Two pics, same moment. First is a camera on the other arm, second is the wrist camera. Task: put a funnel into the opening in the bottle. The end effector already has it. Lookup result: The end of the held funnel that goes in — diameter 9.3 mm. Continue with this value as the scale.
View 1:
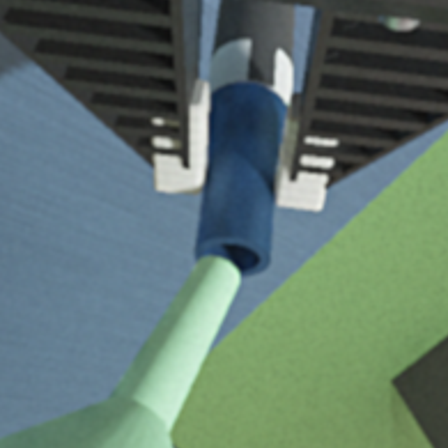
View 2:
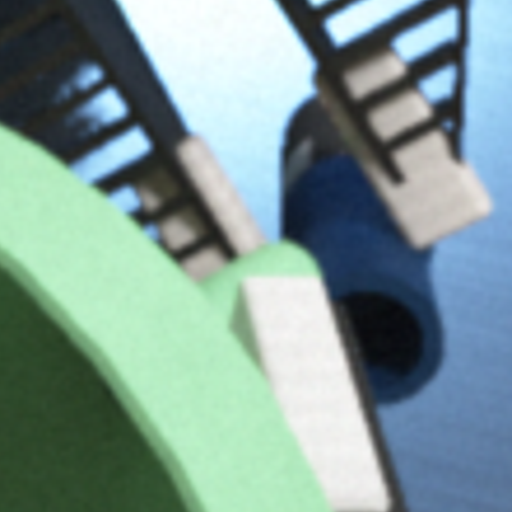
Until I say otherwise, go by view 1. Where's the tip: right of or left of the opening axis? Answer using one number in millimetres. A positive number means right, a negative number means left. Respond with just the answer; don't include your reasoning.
-2.3

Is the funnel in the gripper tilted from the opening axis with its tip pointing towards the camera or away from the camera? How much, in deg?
Away, 13°

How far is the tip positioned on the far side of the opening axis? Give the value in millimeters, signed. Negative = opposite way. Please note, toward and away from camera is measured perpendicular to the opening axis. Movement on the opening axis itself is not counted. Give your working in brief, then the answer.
View 1: tip at (217, 273), opening at (232, 258)
View 2: tip at (282, 280), opening at (369, 340)
Let g be the gap along the axis, d the offset away from view 1's camera, and s the offset to the right in view 1
s ≈ -2.3 mm
In view 1 it looks 2.7 mm out along the axis: 0.86 g + 0.51 d + 0.01 s = 2.7
In view 2 it looks -5.9 mm out along the axis: 0.38 g + 0.85 d - 0.37 s = -5.9
Solving: g = 10.7 mm, d = -12.7 mm
Answer: -12.7

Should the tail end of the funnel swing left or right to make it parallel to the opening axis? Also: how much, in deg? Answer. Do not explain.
Right, 17°

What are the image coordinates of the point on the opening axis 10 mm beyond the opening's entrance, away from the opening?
(227, 306)

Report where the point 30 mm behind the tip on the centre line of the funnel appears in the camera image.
(132, 426)

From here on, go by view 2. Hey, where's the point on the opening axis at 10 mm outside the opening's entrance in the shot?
(374, 381)

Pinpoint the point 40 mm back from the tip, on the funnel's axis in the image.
(77, 431)

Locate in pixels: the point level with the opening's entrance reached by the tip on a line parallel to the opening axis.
(283, 242)

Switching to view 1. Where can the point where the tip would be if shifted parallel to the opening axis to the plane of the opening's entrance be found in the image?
(223, 218)

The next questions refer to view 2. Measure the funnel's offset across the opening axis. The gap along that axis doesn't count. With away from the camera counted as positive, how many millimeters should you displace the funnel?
10.4 mm
